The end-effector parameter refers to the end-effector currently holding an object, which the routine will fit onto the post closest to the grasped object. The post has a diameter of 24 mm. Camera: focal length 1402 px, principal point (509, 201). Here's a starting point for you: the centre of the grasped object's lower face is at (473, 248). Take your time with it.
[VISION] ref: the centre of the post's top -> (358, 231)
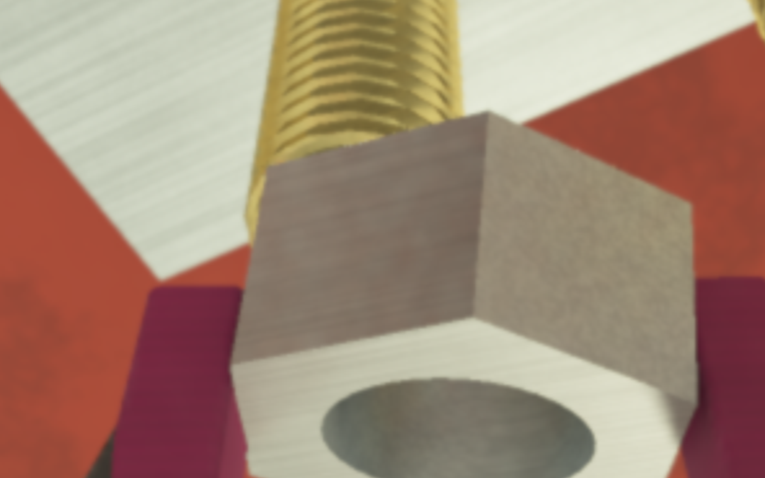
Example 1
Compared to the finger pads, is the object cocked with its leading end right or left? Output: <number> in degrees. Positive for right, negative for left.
+5.6
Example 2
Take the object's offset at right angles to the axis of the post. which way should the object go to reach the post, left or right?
left
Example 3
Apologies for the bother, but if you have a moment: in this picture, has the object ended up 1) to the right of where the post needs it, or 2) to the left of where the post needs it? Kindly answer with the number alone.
1
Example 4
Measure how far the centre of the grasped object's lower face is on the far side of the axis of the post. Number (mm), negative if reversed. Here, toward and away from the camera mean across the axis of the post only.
-5.1
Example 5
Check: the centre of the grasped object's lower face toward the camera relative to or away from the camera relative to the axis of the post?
toward
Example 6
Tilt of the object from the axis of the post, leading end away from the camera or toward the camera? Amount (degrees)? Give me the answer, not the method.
20.5° toward
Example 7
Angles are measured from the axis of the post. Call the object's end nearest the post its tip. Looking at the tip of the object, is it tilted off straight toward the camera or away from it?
Toward
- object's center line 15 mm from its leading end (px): (462, 387)
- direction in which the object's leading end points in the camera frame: [0.05, -0.82, 0.57]
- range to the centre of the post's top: 14.7 cm
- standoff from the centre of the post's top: 9.7 mm
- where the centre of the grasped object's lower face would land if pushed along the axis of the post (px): (469, 191)
